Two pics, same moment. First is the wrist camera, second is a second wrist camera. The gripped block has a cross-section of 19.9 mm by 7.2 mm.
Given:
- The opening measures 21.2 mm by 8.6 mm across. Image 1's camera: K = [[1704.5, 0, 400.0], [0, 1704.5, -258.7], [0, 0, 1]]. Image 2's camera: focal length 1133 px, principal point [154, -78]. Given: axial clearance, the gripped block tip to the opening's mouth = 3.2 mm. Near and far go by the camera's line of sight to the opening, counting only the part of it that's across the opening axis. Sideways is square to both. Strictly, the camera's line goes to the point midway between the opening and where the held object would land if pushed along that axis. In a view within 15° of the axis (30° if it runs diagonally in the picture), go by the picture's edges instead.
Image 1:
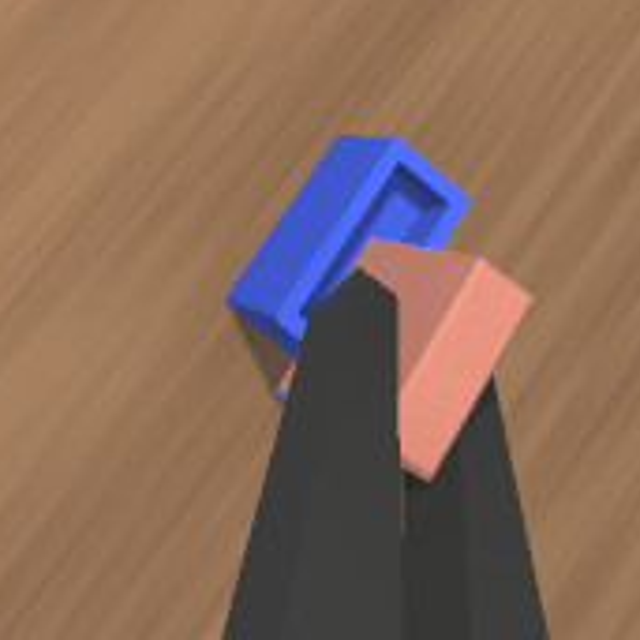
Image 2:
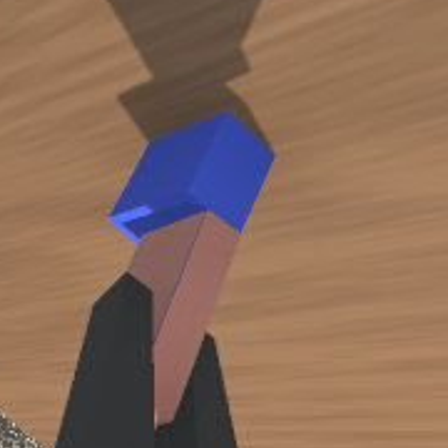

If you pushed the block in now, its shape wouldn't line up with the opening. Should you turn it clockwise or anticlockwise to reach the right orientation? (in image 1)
Turn it clockwise.
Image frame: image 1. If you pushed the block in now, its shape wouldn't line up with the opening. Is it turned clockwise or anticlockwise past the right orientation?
It's turned anticlockwise past it.
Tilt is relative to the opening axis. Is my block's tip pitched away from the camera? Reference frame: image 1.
Yes.
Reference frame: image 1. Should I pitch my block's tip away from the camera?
No.
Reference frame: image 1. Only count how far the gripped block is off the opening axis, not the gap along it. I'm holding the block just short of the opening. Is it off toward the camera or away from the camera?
It's off toward the camera.
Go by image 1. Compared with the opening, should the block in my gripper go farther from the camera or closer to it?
It should go farther from the camera.
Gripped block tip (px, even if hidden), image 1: [347, 330]
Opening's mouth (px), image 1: [375, 257]
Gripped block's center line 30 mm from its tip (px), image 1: [448, 365]
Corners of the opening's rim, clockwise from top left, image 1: [399, 160], [450, 203], [351, 357], [297, 313]
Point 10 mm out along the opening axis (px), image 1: [411, 265]
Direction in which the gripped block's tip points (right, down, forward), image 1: [-0.36, 0.20, 0.91]
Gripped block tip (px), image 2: [191, 232]
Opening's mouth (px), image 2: [170, 227]
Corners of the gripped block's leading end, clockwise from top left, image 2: [147, 233], [209, 209], [237, 230], [174, 252]
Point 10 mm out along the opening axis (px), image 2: [146, 276]
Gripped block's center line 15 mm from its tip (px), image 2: [158, 312]
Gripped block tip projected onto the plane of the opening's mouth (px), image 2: [198, 216]
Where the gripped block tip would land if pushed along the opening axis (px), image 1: [336, 327]
